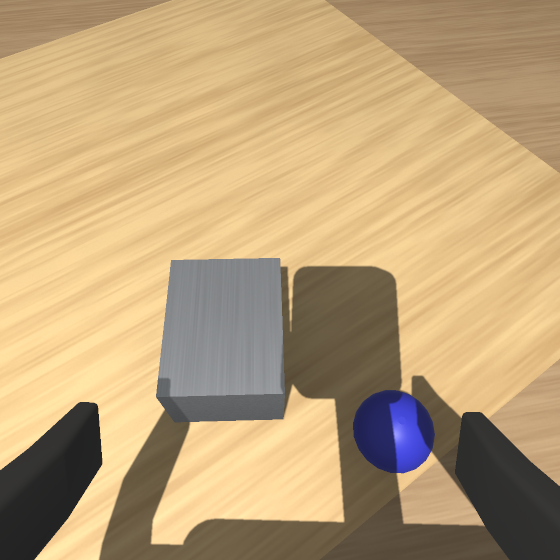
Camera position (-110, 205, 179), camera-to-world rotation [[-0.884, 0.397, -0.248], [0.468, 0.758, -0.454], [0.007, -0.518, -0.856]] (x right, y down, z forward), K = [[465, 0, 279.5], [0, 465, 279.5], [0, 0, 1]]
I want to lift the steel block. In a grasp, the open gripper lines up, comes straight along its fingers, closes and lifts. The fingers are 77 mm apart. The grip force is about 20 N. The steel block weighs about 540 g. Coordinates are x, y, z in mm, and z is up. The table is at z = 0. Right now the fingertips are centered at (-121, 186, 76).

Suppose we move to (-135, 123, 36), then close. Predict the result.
It's held firmly, and lifts cleanly.

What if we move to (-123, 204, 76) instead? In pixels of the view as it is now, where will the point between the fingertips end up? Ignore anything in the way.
(332, 519)

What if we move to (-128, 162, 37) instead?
(264, 386)

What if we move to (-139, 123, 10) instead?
(245, 314)

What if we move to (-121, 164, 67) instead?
(238, 367)
